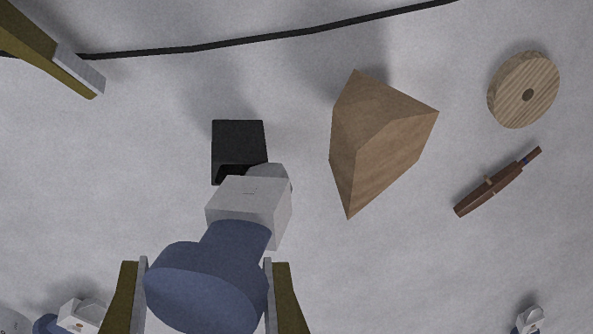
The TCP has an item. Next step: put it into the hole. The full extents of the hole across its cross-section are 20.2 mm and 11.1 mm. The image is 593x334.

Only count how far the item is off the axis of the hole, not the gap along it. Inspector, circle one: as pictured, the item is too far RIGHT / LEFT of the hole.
Right
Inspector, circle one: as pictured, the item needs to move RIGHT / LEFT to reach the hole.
Left
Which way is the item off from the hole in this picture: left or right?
right
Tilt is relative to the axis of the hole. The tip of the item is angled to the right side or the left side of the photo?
It is angled to the right side.
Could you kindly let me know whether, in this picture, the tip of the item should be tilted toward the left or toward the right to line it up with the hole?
The tip should be tilted toward the left.
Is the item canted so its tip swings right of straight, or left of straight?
Right
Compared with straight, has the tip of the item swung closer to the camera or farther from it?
farther
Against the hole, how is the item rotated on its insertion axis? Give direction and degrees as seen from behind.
Anticlockwise 11°
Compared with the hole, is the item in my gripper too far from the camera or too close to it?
It's too close to the camera.
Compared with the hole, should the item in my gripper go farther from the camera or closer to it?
It should go farther from the camera.
